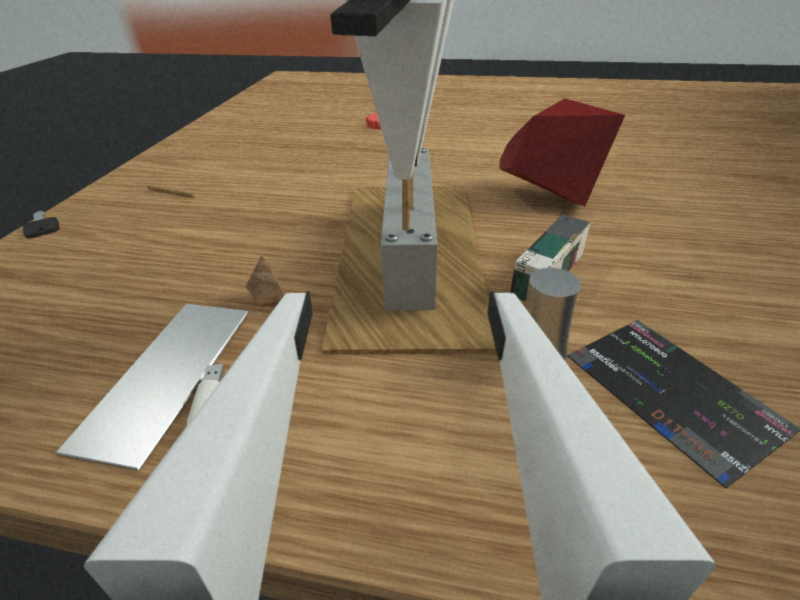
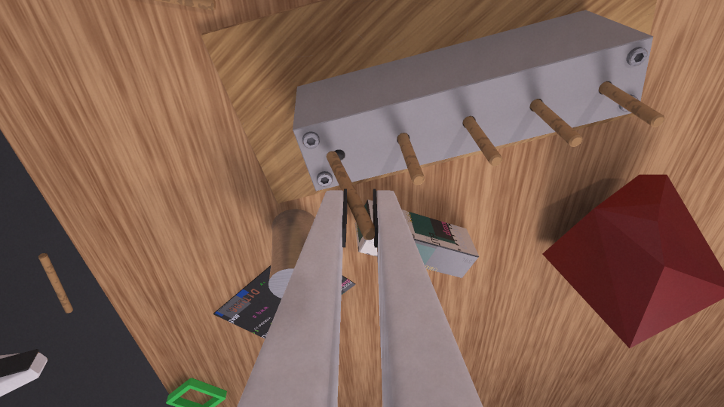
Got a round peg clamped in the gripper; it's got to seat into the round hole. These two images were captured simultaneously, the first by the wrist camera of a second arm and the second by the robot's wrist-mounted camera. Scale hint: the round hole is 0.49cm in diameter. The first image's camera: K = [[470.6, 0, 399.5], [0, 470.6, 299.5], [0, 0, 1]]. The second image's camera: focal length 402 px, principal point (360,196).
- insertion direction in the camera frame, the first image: [0.02, 0.78, 0.62]
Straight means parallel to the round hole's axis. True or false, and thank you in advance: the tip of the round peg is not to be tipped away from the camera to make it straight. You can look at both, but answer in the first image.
False
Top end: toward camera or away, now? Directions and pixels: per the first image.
away
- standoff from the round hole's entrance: 2.2 mm
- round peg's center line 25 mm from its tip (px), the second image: (348,189)
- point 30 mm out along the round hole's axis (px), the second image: (342,200)
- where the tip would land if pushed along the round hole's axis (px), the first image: (406,233)
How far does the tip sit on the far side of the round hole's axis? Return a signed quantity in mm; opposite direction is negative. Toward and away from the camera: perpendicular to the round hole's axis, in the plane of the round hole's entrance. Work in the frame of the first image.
-2.5
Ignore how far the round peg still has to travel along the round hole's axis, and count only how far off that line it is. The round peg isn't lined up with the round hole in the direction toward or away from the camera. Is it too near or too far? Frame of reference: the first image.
Too near
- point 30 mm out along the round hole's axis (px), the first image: (409,179)
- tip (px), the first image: (406,229)
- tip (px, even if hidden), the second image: (331,155)
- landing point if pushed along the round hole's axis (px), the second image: (331,152)
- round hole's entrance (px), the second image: (338,155)
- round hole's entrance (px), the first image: (409,230)
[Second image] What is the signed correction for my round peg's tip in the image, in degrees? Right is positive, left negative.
11°
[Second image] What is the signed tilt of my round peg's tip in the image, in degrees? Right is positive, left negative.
-11°
